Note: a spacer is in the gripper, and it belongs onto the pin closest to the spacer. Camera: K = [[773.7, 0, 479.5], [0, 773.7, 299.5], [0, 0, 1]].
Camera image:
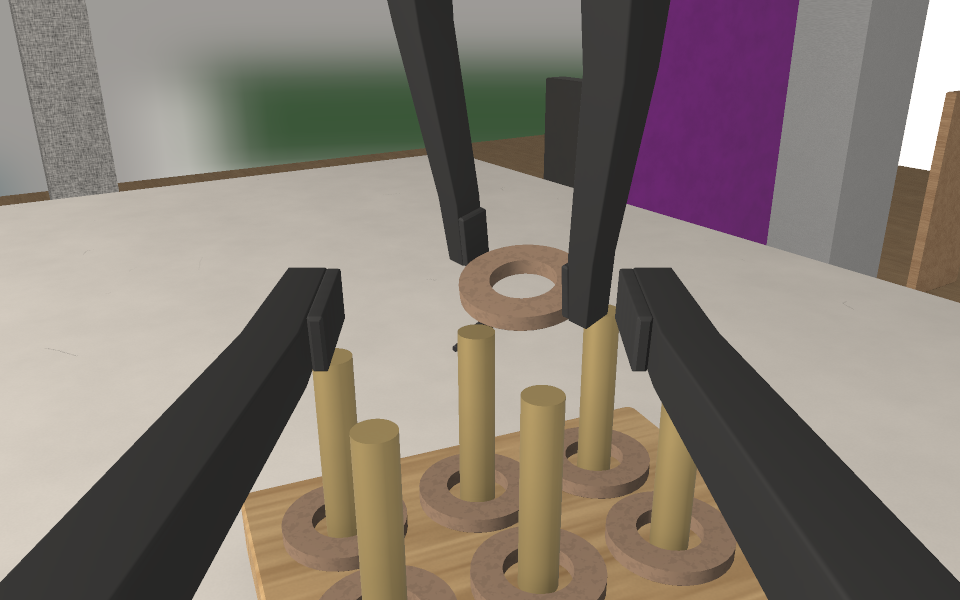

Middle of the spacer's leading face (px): (523, 292)
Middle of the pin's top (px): (476, 331)
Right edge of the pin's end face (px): (495, 331)
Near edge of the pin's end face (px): (475, 339)
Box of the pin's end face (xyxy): [457, 324, 495, 339]
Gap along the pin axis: 12.3 mm

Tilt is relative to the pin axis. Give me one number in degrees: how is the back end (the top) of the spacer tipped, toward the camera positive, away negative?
+14°

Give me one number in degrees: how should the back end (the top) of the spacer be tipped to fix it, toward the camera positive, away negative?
-14°

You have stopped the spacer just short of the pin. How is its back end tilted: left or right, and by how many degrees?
Left, 4°

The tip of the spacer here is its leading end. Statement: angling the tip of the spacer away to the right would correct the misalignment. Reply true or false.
false
